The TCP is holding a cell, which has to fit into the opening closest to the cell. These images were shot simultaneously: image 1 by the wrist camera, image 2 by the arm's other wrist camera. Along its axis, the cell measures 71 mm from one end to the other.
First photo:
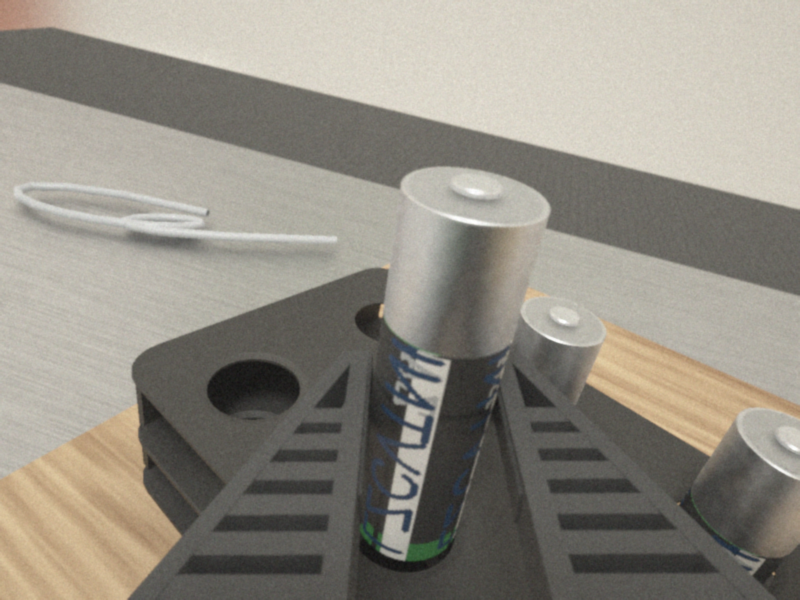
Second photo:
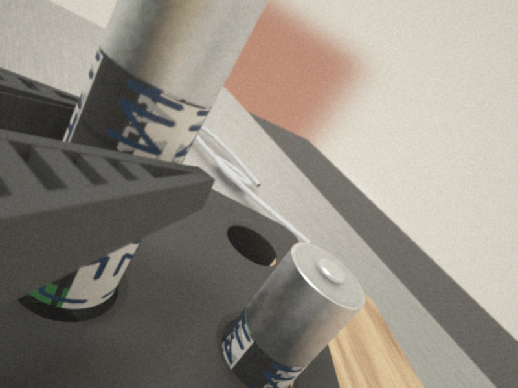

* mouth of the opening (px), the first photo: (402, 517)
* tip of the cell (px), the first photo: (406, 514)
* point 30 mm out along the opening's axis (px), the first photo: (430, 411)
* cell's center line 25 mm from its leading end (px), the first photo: (425, 425)
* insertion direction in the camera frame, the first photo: [-0.17, 0.84, 0.52]
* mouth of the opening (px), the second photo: (69, 277)
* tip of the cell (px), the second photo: (69, 272)
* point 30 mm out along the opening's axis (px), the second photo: (121, 172)
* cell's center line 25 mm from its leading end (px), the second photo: (111, 182)
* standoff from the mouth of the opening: 2 mm
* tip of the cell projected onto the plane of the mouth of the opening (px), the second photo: (66, 279)
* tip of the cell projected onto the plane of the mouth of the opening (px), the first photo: (404, 521)

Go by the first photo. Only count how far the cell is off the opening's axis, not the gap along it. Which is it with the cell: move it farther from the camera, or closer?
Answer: Move it farther from the camera, 1 mm.

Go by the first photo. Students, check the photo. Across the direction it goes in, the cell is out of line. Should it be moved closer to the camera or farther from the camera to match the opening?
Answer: Farther

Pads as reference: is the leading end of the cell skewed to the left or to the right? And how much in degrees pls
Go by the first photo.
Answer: 8° left

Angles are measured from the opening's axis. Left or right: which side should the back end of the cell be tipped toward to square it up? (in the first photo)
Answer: Right

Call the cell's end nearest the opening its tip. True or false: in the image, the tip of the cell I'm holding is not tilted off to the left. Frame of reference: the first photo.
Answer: True
